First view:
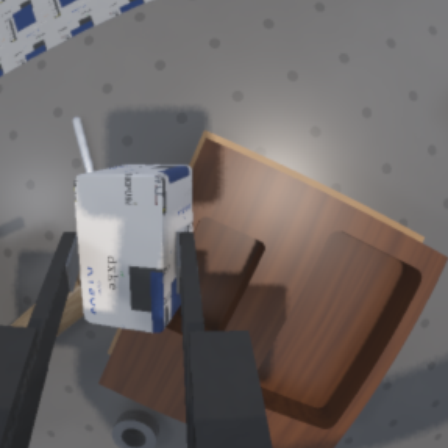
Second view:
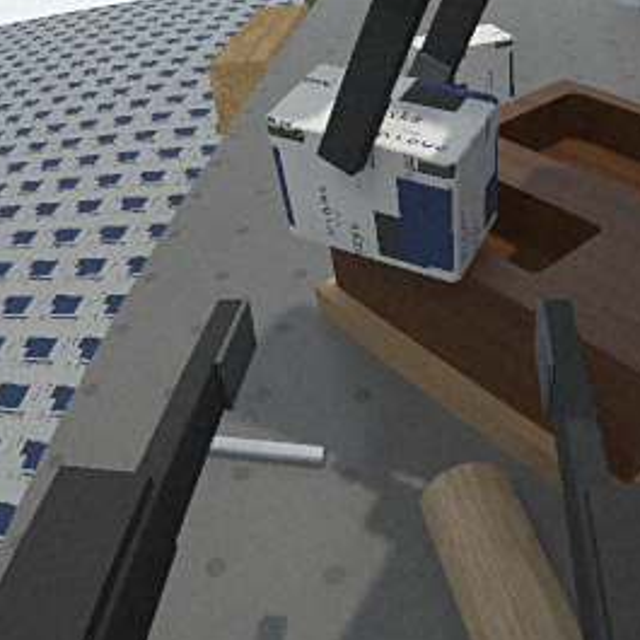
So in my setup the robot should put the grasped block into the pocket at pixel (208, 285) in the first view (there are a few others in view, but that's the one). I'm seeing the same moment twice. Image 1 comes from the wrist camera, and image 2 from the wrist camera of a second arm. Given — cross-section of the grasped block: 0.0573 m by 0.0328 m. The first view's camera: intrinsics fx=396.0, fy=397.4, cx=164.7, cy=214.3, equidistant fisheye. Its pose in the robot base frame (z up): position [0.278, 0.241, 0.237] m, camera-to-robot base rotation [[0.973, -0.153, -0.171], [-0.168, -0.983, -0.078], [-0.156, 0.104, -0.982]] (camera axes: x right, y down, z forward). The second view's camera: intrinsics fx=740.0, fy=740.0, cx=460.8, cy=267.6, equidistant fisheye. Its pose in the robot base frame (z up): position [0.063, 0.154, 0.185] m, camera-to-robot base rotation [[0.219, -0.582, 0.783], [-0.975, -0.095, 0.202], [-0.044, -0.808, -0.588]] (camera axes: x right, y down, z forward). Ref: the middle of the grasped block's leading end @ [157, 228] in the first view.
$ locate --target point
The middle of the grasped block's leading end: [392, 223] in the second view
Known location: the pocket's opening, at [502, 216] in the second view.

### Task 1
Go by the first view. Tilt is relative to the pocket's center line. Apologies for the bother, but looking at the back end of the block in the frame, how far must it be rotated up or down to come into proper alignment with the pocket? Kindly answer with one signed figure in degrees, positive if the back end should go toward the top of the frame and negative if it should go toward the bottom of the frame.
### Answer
+6°

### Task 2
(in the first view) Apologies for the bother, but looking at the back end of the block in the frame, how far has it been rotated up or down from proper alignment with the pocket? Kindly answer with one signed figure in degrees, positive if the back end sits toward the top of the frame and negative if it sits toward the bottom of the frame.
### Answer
-6°

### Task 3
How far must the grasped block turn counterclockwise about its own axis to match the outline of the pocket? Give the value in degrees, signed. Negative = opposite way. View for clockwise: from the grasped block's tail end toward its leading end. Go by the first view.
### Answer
-23

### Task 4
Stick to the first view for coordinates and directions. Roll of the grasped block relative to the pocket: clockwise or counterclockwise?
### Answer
Counterclockwise

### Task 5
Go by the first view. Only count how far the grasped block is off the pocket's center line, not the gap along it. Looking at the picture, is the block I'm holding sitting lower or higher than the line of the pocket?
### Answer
higher

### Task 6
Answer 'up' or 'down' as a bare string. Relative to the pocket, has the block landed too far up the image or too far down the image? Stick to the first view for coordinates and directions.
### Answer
up

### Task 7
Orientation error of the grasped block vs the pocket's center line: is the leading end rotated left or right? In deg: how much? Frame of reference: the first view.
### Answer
Right, 9°

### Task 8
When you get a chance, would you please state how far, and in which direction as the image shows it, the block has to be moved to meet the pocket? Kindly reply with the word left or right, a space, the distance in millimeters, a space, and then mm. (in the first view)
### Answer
right 23.4 mm

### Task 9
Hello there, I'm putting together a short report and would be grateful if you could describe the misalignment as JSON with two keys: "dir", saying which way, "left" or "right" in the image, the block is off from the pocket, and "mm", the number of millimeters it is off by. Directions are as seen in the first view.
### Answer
{"dir": "left", "mm": 23.4}
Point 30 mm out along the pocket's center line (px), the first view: [204, 305]
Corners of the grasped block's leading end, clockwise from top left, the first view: [122, 165], [191, 166], [191, 289], [127, 282]
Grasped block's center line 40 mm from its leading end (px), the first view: [121, 253]
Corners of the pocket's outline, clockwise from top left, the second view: [404, 205], [475, 169], [605, 228], [535, 276]
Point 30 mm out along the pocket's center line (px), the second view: [500, 132]
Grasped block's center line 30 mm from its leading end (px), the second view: [384, 144]
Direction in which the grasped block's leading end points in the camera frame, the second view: [0.01, 0.69, 0.72]
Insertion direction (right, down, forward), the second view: [0.04, 0.81, 0.59]
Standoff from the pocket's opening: 6.1 mm
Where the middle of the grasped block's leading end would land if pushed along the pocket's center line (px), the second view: [394, 239]
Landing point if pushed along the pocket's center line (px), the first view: [159, 226]
